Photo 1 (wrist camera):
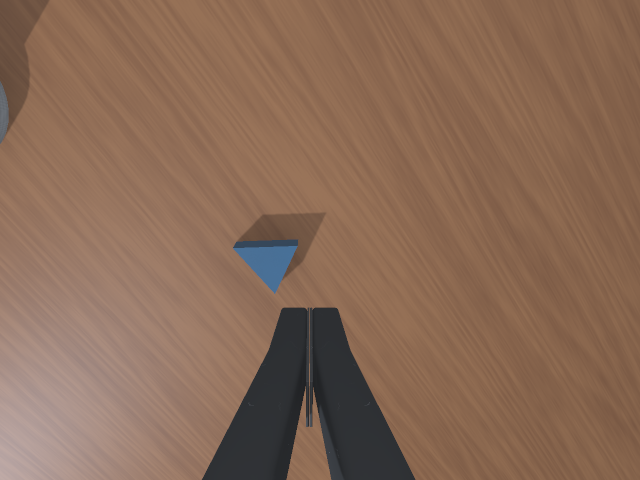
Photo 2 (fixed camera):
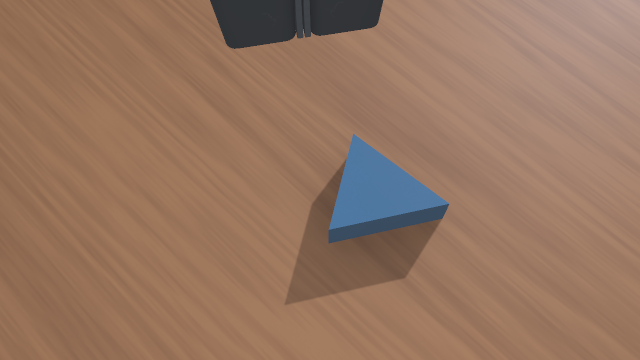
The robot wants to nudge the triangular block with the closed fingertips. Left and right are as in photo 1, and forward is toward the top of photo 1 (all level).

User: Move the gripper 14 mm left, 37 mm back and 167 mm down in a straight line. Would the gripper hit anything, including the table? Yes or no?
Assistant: Yes
